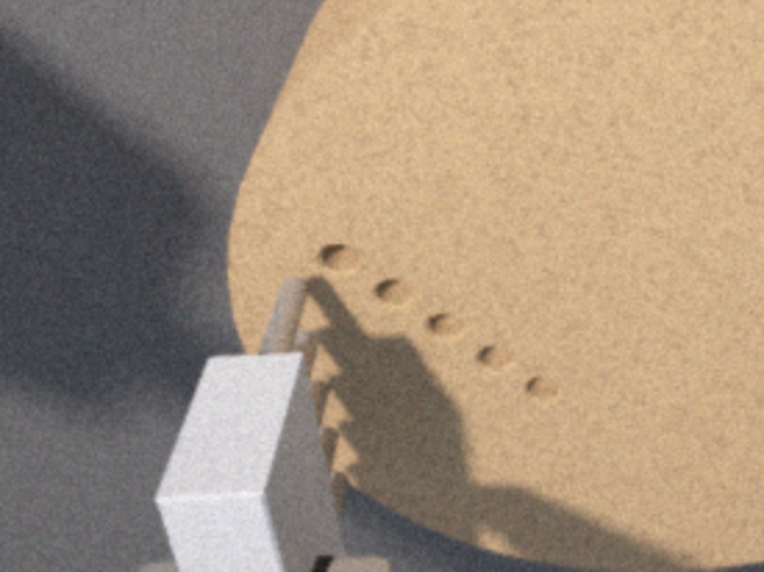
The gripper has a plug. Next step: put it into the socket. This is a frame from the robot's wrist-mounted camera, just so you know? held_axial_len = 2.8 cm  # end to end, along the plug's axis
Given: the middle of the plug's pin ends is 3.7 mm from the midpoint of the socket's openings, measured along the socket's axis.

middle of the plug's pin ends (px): (316, 388)
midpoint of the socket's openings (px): (445, 328)
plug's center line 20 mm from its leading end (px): (272, 560)
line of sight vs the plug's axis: 51°
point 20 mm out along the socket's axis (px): (422, 490)
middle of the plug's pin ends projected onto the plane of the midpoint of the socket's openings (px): (323, 361)

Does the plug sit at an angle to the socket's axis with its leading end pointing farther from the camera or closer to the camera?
farther

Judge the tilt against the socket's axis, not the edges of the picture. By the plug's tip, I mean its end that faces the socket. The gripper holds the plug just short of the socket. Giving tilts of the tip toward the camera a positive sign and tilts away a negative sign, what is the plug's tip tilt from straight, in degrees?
-2°

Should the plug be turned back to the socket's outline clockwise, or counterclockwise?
counterclockwise

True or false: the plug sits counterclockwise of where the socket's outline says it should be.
False.

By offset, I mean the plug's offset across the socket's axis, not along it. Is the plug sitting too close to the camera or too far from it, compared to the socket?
Too far

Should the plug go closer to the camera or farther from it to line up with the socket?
Closer
